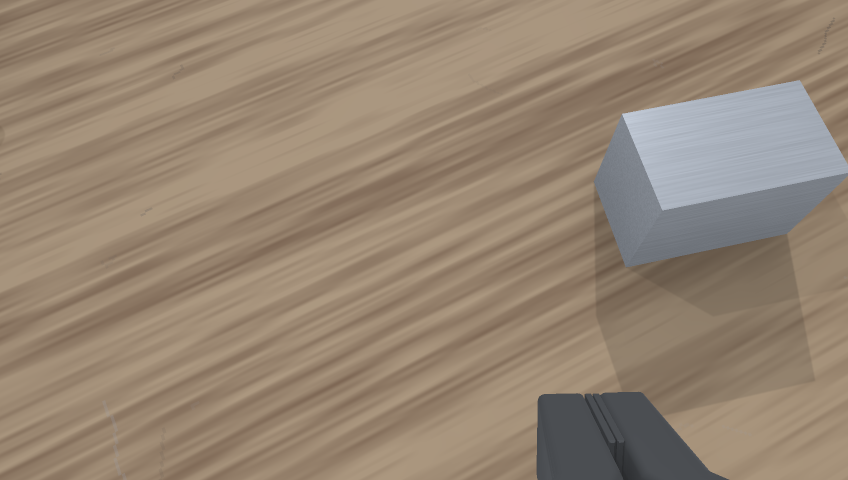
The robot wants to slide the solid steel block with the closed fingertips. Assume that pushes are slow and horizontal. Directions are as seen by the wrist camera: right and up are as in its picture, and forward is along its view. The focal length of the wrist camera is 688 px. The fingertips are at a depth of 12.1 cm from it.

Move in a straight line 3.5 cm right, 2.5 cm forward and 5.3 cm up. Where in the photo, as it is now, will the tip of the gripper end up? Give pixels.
(724, 150)

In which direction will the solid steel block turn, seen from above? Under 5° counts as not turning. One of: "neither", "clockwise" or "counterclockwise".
clockwise
